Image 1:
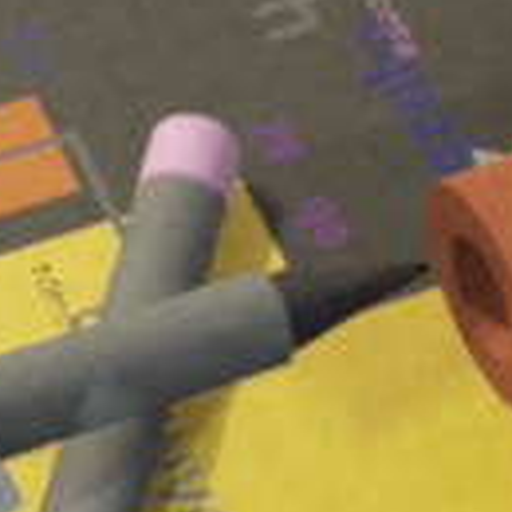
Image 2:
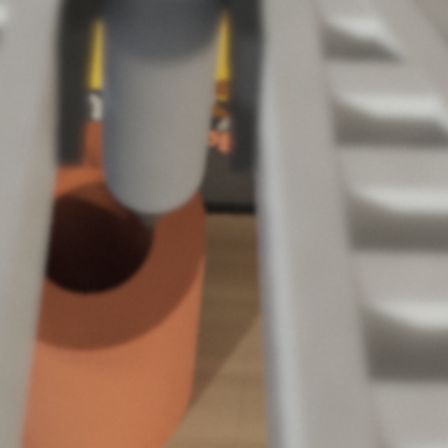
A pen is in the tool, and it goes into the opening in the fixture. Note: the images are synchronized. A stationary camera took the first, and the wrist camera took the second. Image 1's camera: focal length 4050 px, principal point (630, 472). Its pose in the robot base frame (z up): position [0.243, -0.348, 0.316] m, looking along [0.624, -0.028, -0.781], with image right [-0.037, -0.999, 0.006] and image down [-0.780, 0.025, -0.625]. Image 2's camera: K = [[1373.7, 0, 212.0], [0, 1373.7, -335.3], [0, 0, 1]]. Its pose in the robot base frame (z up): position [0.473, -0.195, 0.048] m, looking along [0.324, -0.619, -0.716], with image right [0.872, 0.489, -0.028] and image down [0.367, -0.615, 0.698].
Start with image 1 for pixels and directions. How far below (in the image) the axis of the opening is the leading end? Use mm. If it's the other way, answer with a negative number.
-5.7
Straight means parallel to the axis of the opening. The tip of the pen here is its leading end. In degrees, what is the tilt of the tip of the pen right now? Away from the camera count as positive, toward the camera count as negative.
+3°
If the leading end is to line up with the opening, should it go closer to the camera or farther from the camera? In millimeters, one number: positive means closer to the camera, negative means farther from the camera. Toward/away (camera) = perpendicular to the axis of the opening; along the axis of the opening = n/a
4.1
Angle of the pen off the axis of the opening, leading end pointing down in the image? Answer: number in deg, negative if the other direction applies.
3
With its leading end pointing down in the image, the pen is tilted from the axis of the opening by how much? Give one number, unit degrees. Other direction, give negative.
3
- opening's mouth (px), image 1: (482, 298)
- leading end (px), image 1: (426, 265)
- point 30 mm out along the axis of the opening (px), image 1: (236, 398)
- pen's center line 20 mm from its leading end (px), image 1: (263, 320)
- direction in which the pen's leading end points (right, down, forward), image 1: [0.88, -0.32, 0.36]
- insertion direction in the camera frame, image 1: [0.88, -0.37, 0.31]
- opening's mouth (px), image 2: (91, 229)
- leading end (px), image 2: (150, 222)
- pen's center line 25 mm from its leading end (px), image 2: (154, 137)
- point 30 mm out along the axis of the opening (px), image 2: (85, 106)
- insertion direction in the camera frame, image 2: [-0.04, 0.71, 0.70]
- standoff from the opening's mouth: 3.2 mm
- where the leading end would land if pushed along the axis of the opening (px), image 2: (149, 234)
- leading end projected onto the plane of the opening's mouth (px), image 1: (452, 255)
